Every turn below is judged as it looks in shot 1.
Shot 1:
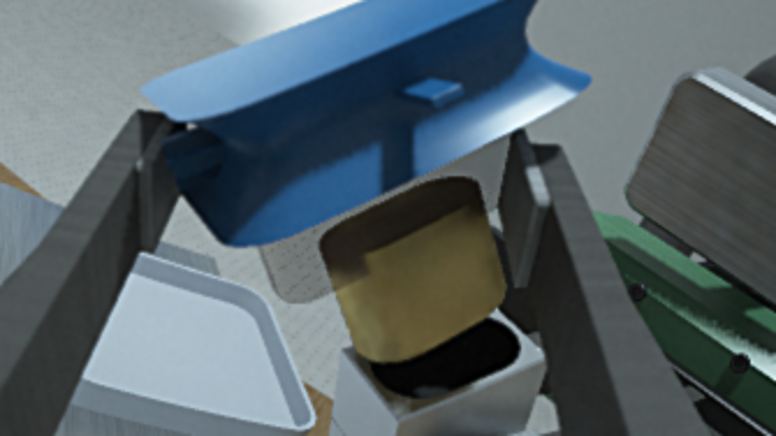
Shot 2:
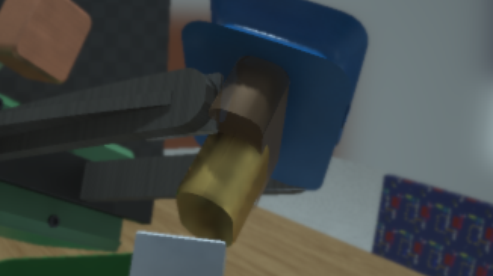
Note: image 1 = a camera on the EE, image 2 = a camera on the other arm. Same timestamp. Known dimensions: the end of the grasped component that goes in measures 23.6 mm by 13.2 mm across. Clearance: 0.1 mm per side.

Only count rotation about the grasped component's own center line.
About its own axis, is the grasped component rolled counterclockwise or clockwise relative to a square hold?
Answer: Counterclockwise
